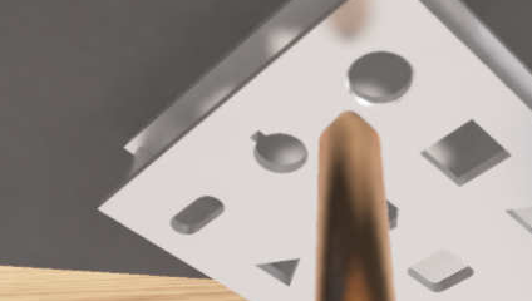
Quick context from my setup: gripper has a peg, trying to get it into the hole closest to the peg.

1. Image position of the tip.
(348, 119)
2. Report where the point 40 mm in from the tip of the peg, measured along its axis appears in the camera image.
(353, 265)
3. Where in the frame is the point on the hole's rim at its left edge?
(347, 81)
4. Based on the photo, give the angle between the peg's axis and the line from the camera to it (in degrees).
39 degrees
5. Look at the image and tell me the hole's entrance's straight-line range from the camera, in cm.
16.1 cm
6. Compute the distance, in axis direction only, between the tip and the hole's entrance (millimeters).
18.0 mm
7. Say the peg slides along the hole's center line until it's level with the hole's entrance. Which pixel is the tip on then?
(348, 73)
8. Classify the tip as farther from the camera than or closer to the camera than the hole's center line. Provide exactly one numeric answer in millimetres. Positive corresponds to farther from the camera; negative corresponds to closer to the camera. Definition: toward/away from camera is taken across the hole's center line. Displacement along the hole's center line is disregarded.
-2.4
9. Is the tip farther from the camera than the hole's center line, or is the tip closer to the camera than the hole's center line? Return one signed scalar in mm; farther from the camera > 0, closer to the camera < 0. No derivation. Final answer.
-2.4
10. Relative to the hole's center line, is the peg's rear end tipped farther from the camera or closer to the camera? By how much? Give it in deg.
closer, 1 degree
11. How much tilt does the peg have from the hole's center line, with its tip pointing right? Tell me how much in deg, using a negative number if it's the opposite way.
-1
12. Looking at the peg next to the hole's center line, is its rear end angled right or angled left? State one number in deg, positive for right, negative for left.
1
